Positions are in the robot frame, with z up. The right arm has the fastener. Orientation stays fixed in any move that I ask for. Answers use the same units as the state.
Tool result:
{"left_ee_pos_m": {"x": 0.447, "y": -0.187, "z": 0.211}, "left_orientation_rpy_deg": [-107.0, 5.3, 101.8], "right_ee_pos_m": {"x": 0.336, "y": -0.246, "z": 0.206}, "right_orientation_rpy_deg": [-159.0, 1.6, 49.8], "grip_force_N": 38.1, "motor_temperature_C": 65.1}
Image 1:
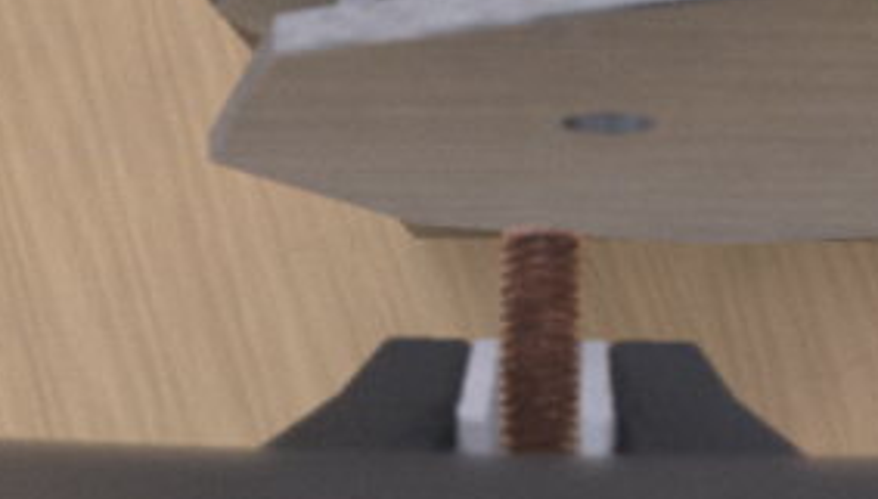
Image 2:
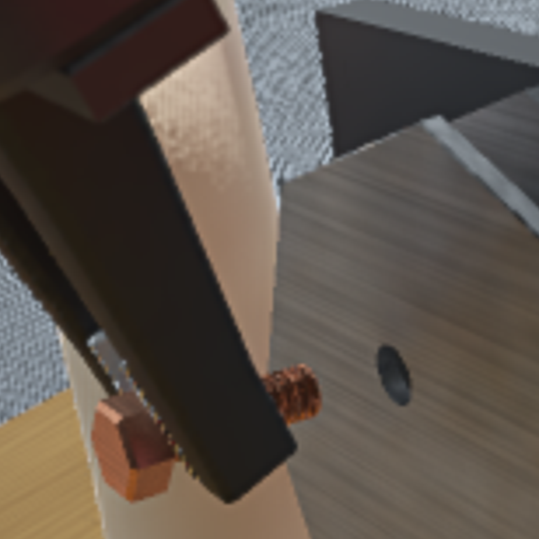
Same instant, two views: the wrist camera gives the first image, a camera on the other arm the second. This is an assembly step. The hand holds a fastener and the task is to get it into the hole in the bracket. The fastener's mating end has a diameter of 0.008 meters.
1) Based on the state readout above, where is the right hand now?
{"x": 0.336, "y": -0.246, "z": 0.206}
